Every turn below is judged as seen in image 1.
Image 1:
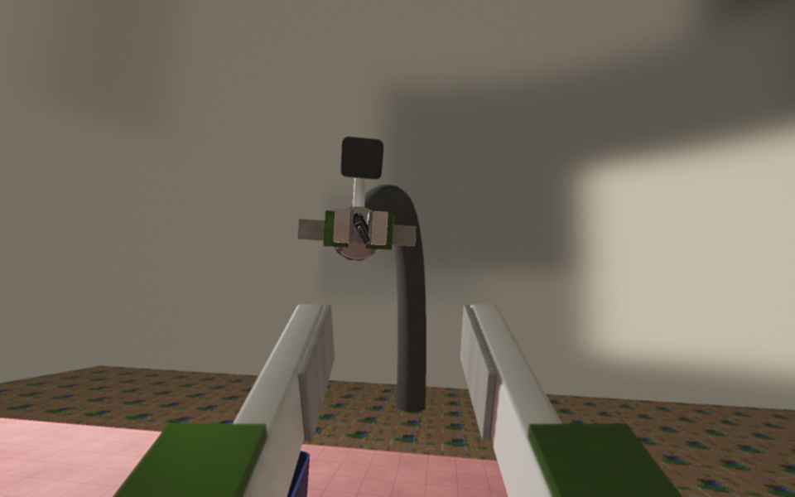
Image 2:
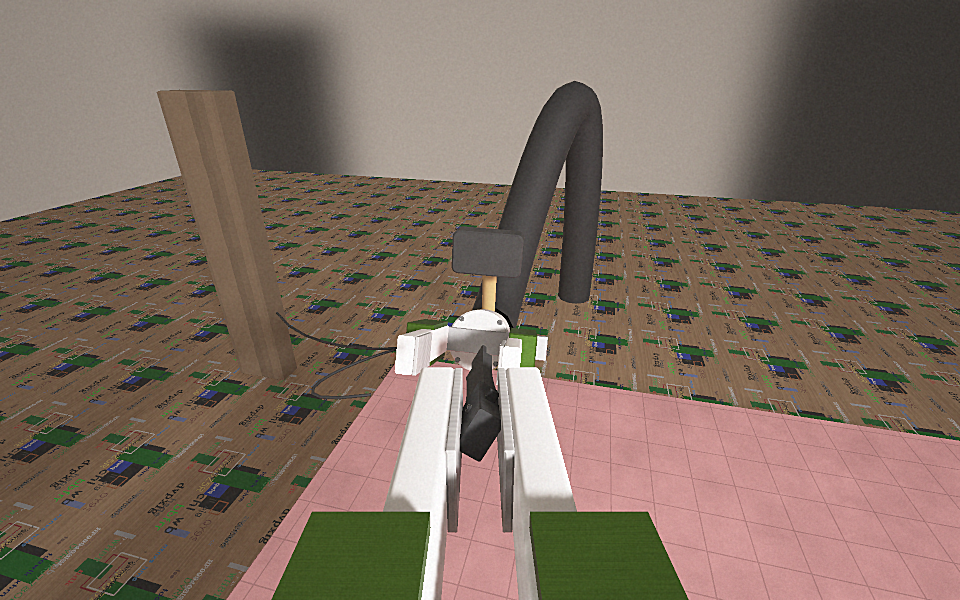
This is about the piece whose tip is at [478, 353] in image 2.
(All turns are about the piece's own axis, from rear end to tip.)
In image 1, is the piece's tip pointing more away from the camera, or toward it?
Toward

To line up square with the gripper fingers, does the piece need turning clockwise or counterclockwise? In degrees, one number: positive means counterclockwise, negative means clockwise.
-31
